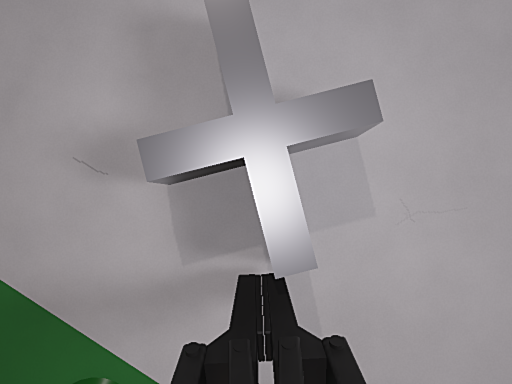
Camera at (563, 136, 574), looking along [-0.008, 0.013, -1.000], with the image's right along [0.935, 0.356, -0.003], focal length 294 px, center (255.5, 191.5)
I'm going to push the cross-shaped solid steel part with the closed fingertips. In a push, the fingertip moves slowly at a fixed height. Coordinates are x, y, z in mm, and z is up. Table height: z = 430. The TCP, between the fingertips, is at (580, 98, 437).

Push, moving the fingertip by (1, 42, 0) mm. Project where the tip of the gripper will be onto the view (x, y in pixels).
(295, 201)

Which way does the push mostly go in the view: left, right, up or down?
up

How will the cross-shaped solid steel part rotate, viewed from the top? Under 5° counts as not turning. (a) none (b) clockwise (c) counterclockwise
c
